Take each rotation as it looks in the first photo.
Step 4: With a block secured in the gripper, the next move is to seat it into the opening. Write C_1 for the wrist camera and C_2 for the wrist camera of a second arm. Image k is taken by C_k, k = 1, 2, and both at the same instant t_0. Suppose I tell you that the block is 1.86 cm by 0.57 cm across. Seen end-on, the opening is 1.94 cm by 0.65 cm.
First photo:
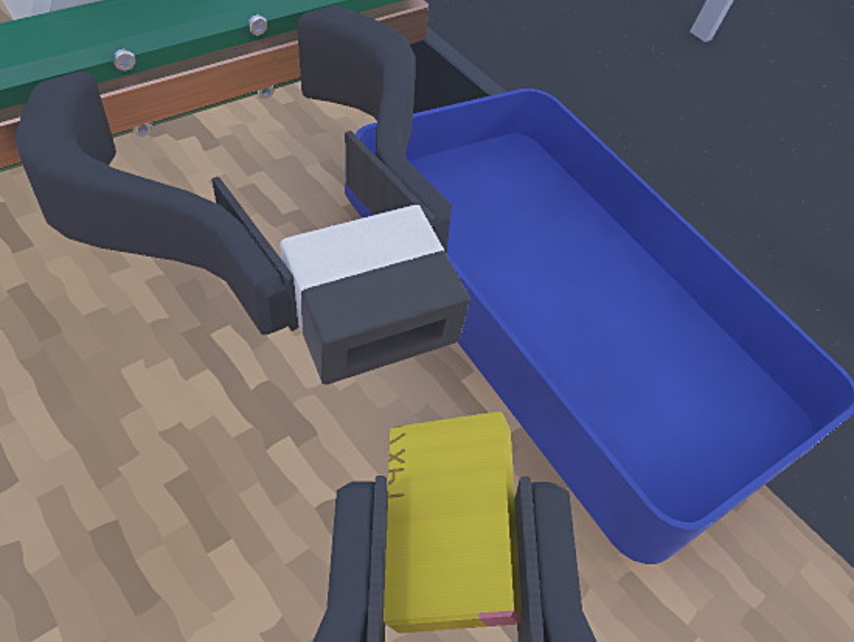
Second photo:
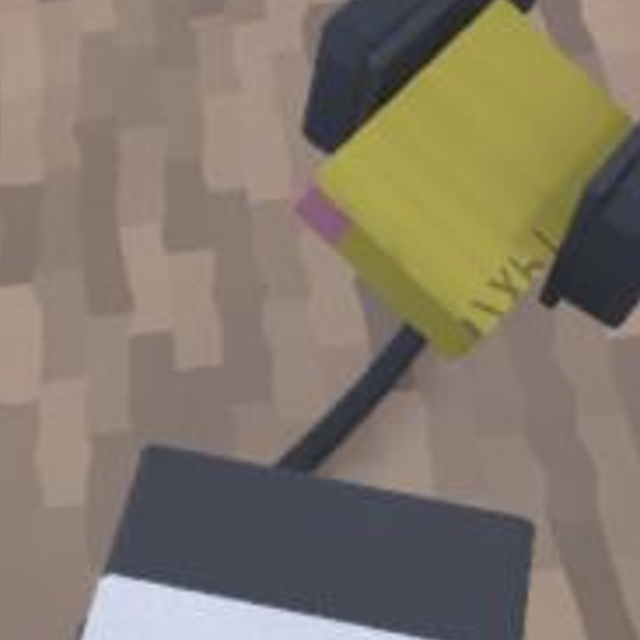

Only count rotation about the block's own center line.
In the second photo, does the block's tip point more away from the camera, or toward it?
toward
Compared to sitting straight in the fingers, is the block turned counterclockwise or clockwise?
counterclockwise
